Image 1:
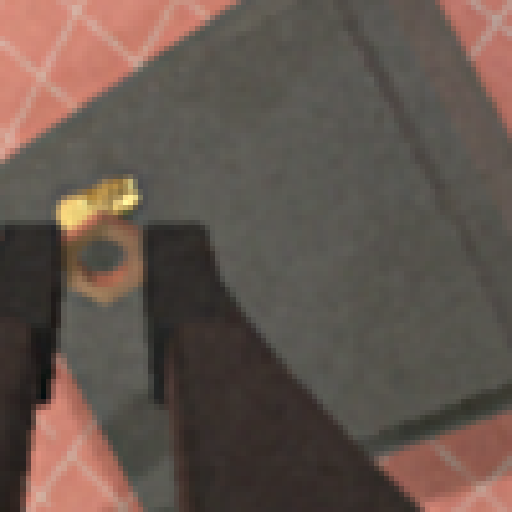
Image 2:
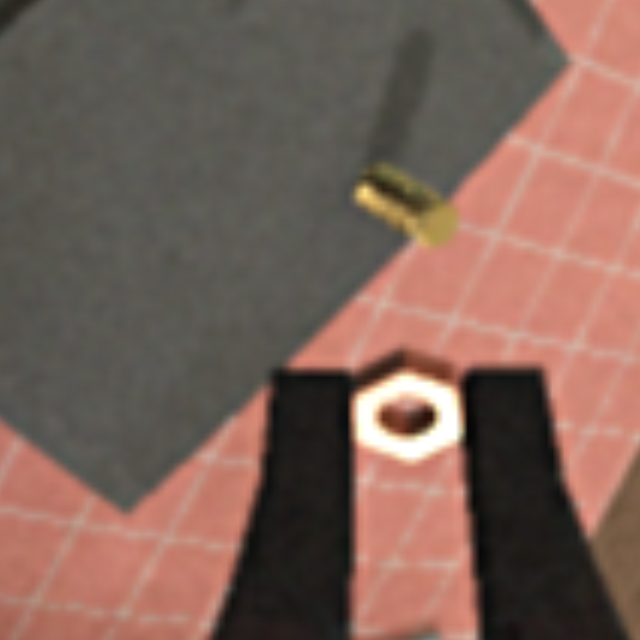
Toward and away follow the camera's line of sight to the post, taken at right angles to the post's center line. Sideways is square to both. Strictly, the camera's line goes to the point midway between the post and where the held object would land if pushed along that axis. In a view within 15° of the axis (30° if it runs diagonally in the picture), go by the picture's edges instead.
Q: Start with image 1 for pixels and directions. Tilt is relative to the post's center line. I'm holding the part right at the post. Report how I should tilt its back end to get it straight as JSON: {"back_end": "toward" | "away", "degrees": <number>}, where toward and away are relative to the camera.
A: {"back_end": "away", "degrees": 32}

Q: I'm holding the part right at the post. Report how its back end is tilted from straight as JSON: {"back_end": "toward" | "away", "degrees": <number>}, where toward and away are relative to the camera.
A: {"back_end": "toward", "degrees": 32}

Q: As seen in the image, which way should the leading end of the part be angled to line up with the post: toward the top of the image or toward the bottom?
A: bottom

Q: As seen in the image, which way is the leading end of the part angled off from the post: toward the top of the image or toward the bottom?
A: top

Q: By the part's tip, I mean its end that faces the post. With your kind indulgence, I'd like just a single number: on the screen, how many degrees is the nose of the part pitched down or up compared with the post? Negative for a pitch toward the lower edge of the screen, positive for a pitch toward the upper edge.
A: +14°

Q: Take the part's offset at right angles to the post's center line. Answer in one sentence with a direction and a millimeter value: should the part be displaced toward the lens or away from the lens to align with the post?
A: It should be displaced 18.3 mm away from the lens.

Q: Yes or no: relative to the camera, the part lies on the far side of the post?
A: No
